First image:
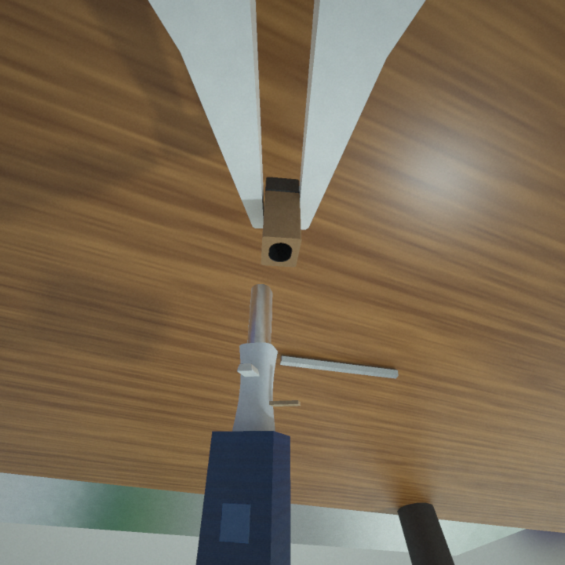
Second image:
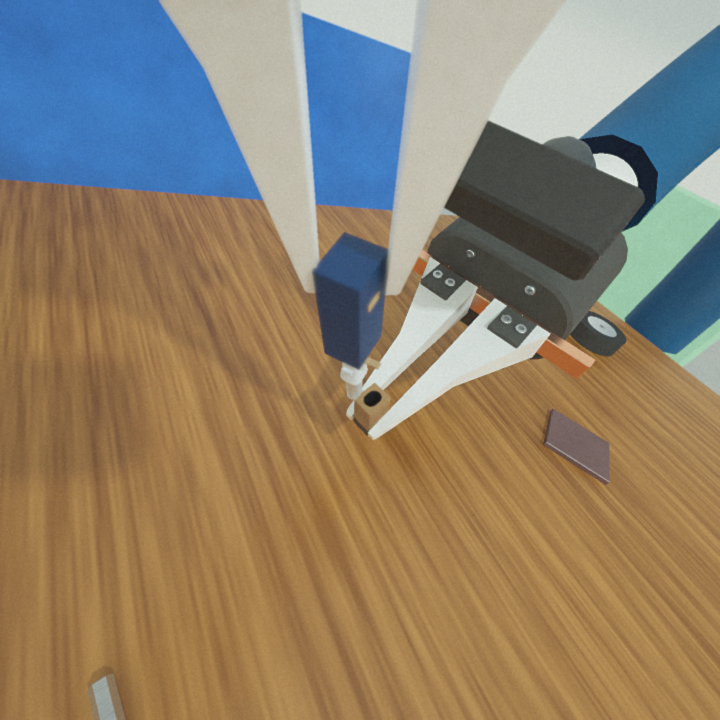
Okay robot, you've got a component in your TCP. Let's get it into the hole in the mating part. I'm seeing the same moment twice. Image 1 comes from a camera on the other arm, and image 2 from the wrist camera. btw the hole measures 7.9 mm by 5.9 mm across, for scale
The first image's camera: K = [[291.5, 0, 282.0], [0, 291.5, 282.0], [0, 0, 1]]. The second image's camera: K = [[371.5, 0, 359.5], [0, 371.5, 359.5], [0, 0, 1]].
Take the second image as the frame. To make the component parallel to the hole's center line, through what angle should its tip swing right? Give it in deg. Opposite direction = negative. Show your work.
Tip at (354, 391)
50 mm back along its center line: (352, 312)
If it were straight, that would be at (357, 309)
The difference has a component of 4.9 px left
At about 3.66 px/mm, that's 4.9 / 3.66 = 1.3 mm
Its back end leans asin(1.3 / 50) = 1° that way, so its tip points right
Answer: -1
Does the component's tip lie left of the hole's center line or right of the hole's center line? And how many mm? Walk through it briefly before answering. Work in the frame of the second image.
Tip at (354, 391), hole at (372, 398)
Gap along the axis ≈ 8.0 mm
Pushed straight in, it lands at (354, 400)
Its miss has a component of 18.2 px left
Scale that way ≈ 2.45 px/mm
Offset = 18.2 / 2.45 = 7.4 mm
Answer: 7.4 mm left
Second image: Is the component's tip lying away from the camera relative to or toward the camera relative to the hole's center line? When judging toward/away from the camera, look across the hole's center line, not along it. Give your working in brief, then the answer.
The second image: tip at (354, 391), hole at (372, 398)
The first image: tip at (262, 290), hole at (280, 252)
Let g be the gap along the axis, d the offset away from the second image's camera, and s the offset to the right in the second image
s ≈ -7.4 mm
In the second image it looks 1.5 mm out along the axis: 0.44 g + 0.9 d + 0.05 s = 1.5
In the first image it looks 10.0 mm out along the axis: 0.77 g - 0.5 d - 0.4 s = 10.0
Solving: g = 8.0 mm, d = -1.8 mm
Answer: toward
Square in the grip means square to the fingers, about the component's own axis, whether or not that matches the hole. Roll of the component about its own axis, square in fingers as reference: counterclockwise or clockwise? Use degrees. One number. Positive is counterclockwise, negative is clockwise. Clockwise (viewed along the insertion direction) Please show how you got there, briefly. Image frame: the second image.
Across its tip, its midline runs from (348, 389) to (360, 394)
Square in the fingers, that would run from (347, 391) to (360, 391)
So it's rolled about 29° clockwise
Answer: -29
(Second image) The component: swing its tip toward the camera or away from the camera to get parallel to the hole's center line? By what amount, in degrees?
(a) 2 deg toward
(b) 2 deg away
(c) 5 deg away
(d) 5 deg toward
a
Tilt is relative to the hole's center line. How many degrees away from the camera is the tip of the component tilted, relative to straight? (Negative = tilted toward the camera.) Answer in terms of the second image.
2°
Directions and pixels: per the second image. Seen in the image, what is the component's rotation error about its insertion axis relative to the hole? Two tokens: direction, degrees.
anticlockwise 19
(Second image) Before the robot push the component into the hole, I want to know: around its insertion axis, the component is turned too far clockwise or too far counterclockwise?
Too far counterclockwise
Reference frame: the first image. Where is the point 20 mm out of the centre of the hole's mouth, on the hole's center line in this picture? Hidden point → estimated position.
(279, 321)
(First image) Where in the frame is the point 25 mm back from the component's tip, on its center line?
(256, 387)
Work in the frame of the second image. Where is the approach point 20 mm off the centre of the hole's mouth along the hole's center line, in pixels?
(375, 374)
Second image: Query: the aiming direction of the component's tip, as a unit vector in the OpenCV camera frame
[0.00, 0.50, 0.86]
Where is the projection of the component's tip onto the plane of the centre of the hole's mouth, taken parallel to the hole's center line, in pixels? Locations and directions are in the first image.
(263, 266)
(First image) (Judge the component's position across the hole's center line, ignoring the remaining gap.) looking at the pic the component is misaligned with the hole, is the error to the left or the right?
to the left
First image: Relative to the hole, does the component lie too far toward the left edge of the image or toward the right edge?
It lies too far toward the left edge.
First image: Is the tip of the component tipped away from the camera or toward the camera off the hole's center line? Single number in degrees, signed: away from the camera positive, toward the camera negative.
-2
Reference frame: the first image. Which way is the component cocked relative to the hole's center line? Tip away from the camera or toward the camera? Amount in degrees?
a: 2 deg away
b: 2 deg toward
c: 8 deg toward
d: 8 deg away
b
